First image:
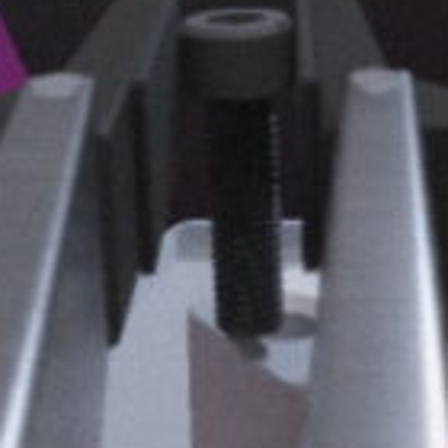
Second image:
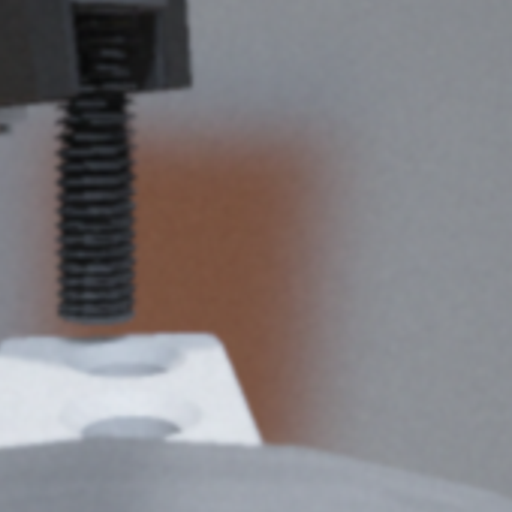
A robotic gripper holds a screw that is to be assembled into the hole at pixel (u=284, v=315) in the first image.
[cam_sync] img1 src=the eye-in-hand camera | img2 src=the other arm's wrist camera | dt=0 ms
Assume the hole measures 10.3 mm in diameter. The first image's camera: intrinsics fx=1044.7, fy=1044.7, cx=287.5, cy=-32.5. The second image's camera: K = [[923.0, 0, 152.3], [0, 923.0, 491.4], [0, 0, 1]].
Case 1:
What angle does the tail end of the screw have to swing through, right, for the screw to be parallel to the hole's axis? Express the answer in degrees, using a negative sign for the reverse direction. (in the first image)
1
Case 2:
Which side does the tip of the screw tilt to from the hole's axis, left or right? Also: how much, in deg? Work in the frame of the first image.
Right, 1°
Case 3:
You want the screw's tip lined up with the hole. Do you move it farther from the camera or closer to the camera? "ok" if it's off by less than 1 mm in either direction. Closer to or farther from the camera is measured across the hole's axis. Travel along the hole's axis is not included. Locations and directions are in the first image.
Farther
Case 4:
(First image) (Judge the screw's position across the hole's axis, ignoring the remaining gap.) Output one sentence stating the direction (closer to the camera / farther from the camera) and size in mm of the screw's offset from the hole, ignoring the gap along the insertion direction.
The screw is 7.5 mm closer to the camera.
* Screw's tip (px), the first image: [250, 323]
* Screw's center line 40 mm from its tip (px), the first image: [237, 38]
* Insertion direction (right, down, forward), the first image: [0.01, 0.99, 0.17]
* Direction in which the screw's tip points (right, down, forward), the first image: [0.04, 0.99, 0.14]
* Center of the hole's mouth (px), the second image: [126, 359]
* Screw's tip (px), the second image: [96, 316]
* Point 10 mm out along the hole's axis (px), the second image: [124, 272]
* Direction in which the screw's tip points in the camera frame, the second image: [-0.02, 0.91, 0.41]
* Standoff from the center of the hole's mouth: 3.0 mm
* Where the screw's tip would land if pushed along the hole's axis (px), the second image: [97, 340]
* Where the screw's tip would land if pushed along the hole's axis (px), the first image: [250, 343]
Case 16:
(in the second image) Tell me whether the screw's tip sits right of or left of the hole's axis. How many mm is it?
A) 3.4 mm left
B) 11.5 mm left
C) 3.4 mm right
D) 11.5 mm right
A
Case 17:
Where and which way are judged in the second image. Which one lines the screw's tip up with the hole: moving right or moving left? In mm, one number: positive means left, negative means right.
-3.4
